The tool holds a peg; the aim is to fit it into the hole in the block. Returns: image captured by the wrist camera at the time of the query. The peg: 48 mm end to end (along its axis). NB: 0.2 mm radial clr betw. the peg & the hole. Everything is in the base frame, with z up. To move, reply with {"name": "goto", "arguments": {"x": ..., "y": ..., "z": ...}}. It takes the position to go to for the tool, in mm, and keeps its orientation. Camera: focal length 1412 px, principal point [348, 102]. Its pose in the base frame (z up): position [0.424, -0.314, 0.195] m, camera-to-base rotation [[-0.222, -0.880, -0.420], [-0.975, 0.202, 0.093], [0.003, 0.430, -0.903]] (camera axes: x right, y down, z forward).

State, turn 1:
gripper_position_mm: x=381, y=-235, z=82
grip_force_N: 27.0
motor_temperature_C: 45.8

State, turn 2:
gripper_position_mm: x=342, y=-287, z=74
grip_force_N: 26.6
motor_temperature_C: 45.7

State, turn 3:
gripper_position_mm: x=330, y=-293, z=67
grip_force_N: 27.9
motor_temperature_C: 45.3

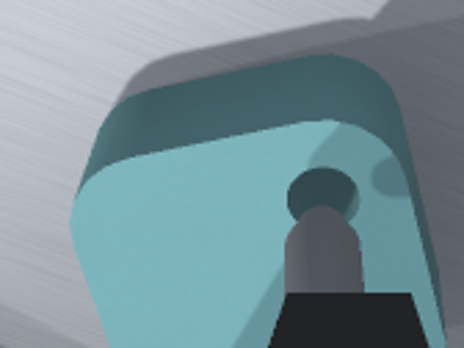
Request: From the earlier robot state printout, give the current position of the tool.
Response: x=330, y=-293, z=67
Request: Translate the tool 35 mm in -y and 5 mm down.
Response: {"name": "goto", "arguments": {"x": 330, "y": -328, "z": 62}}
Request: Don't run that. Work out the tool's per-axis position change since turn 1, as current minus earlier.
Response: x=-51, y=-58, z=-15
